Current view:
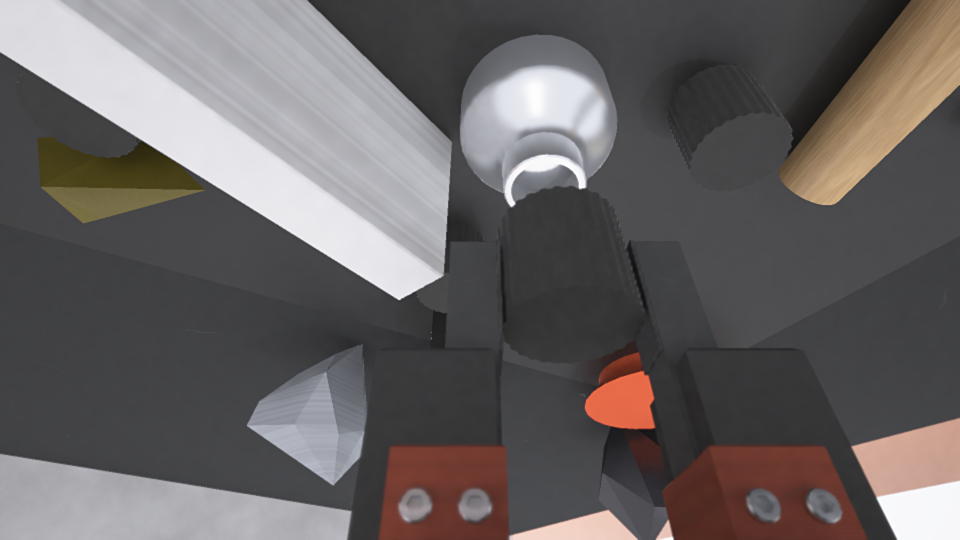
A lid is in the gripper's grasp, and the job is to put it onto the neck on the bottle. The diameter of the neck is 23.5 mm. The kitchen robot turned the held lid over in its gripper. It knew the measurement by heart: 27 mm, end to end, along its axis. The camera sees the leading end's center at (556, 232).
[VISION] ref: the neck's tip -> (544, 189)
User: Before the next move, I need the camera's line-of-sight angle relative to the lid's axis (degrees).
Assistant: 46 degrees
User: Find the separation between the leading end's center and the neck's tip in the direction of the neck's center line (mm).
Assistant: 24.0 mm
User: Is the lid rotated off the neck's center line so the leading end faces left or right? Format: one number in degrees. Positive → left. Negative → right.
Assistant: 1
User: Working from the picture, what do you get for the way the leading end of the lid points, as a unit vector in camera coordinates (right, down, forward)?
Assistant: [-0.01, -0.76, 0.65]
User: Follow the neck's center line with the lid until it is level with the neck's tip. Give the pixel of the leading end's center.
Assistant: (547, 169)
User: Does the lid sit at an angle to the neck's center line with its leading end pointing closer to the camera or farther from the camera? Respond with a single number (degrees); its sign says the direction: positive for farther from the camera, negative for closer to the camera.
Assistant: 0
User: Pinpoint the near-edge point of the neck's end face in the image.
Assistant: (540, 158)
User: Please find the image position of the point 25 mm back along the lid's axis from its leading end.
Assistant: (570, 318)
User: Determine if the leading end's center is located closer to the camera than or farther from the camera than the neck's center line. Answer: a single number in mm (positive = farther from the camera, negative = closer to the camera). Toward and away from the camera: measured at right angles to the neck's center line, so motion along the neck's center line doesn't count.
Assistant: -7.2
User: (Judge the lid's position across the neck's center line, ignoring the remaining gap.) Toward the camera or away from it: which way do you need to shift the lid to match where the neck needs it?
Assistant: Away
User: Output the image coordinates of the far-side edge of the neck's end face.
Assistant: (548, 217)
